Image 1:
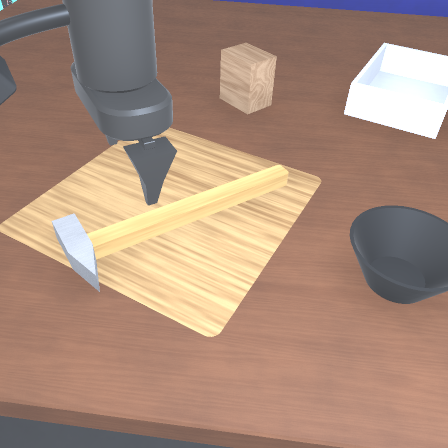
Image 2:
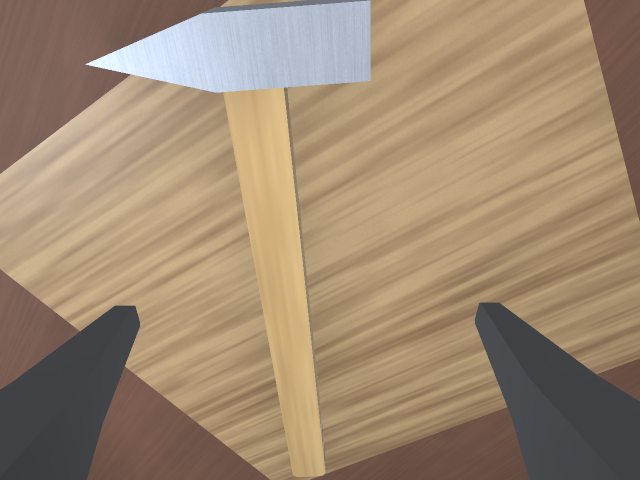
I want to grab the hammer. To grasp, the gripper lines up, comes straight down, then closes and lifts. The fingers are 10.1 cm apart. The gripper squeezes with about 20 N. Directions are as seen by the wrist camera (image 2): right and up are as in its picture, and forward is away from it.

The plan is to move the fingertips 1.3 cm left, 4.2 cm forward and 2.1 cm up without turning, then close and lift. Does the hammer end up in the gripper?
No

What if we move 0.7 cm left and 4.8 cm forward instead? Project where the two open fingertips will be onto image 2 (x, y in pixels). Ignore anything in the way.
(170, 294) and (417, 292)

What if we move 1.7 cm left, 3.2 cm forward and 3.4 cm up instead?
(127, 208) and (400, 207)

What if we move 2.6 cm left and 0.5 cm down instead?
(50, 331) and (391, 328)

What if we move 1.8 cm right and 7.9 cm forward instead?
(245, 285) and (454, 284)

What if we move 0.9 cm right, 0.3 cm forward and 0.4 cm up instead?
(173, 300) and (503, 298)
